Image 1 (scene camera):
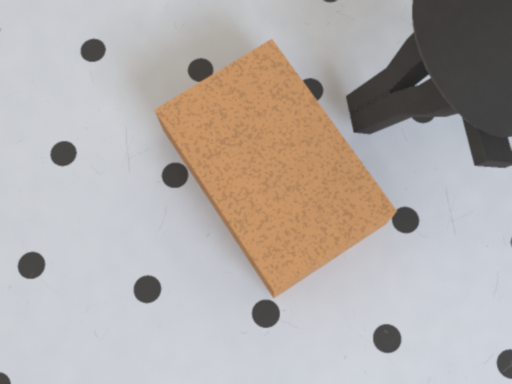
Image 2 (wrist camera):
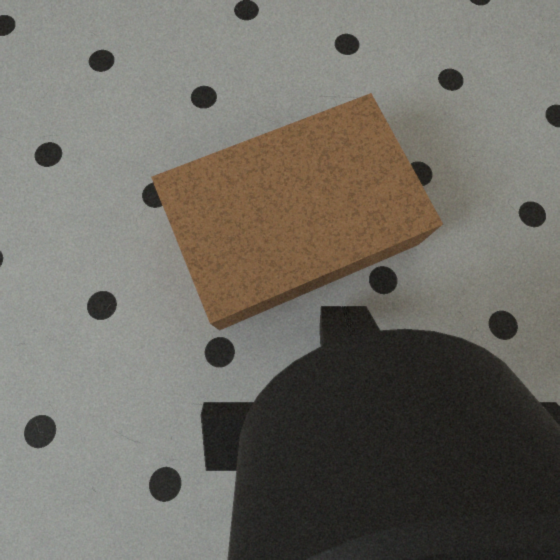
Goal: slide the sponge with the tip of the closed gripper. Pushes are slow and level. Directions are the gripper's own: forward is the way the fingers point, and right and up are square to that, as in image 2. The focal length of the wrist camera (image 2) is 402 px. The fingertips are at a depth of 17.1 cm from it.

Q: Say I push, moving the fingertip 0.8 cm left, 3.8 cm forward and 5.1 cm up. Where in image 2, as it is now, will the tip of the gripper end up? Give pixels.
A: (321, 180)

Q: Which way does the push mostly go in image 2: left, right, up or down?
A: up

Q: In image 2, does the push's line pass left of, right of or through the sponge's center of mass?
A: Right of it

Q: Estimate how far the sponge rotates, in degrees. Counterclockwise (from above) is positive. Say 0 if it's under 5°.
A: 23
